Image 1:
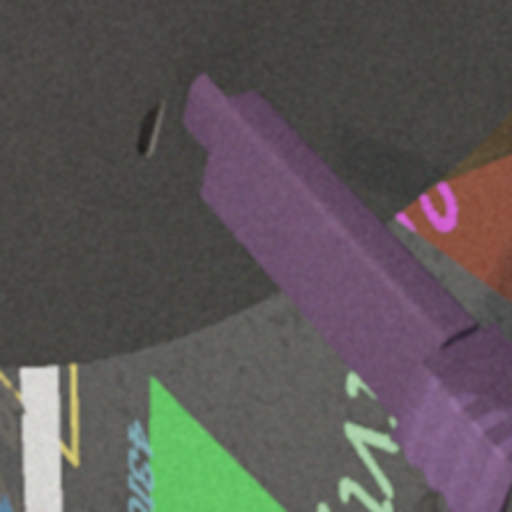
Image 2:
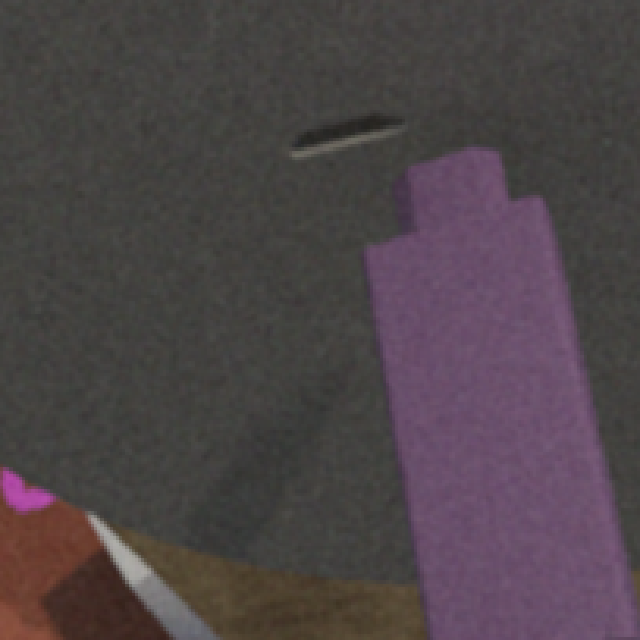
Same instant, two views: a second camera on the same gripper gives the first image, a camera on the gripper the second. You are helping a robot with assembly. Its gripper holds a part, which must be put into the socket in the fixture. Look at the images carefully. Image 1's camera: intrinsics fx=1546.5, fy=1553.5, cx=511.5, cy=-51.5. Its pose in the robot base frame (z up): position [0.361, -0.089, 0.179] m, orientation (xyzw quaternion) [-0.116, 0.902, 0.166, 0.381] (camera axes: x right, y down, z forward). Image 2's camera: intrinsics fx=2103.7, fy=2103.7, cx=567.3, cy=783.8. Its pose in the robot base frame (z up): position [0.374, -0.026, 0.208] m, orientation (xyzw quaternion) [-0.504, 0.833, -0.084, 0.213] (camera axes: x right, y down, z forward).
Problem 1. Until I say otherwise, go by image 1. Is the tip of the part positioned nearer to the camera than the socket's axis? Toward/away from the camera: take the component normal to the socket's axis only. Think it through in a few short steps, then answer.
Image 1: leading end at (191, 102), socket at (149, 130)
Image 2: leading end at (442, 162), socket at (346, 133)
Let g be the gap along the axis, d the offset away from image 1's camera, and s the offset to the right in image 1
s ≈ 3.9 mm
In image 1 it looks 0.1 mm out along the axis: 0.85 g + 0.52 d - 0.01 s = 0.1
In image 2 it looks 5.2 mm across the axis (right is positive): -0.61 d + 0.79 s = 5.2
Solving: g = 2.3 mm, d = -3.5 mm
So: yes

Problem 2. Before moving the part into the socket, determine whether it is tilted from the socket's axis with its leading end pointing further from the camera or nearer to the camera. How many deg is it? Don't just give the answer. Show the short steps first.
If it were straight, the part would be seen about 58° from end-on
It's seen about 54° from end-on
Its back end leans 58 - 54 = 4° nearer to the camera, so its leading end points further from the camera
So: further, 4°

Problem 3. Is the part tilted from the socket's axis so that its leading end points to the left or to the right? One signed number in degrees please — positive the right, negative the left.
-4

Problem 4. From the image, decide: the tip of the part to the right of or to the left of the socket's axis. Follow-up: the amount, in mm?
right, 3.9 mm
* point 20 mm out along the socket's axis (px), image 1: (281, 314)
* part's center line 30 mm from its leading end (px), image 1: (427, 362)
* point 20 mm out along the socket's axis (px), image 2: (359, 445)
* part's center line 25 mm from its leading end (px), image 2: (520, 556)
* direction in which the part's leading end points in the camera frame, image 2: [-0.18, -0.90, 0.39]
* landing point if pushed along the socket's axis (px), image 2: (440, 129)
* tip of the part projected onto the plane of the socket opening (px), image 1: (177, 83)
